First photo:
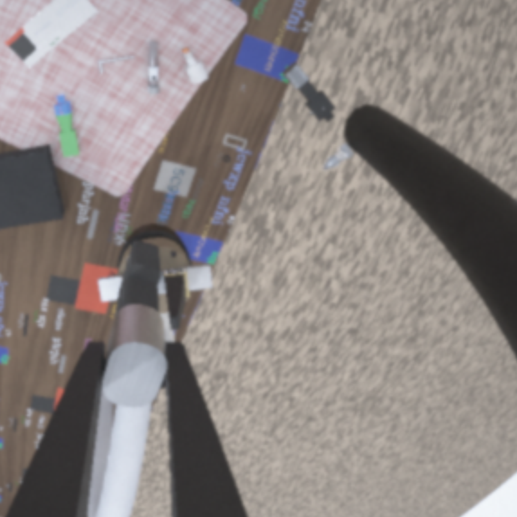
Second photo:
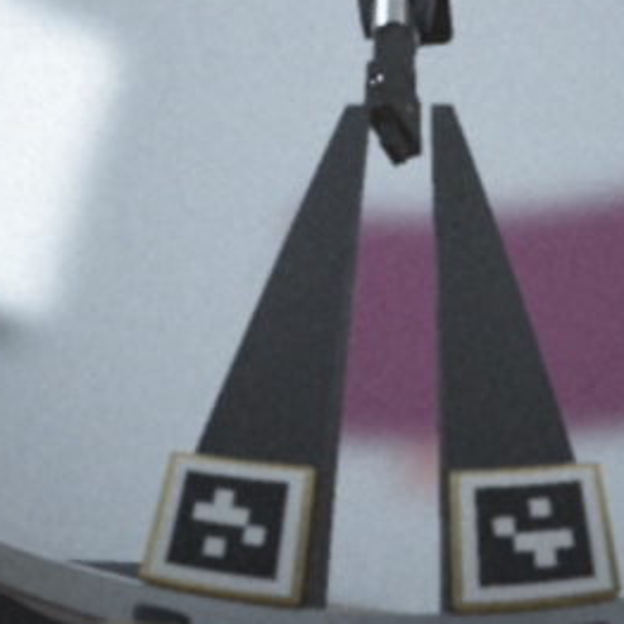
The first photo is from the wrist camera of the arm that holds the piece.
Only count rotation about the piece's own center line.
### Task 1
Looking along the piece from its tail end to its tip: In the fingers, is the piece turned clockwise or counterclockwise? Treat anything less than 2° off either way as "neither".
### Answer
Clockwise
